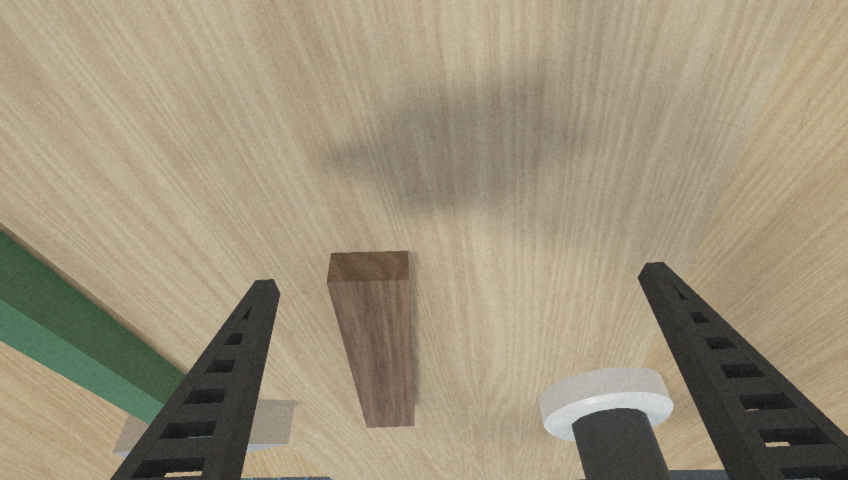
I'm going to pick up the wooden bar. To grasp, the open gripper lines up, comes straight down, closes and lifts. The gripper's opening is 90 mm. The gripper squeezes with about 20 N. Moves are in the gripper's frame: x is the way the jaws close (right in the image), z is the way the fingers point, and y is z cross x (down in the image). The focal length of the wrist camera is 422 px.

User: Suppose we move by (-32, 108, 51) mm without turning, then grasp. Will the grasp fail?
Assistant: No

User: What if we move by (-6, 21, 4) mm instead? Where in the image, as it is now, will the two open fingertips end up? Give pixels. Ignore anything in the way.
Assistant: (278, 319) and (590, 305)

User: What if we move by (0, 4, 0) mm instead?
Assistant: (281, 296) and (635, 280)

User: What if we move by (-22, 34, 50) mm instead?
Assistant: (268, 237) and (502, 227)

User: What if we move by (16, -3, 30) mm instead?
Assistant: (349, 194) and (657, 182)
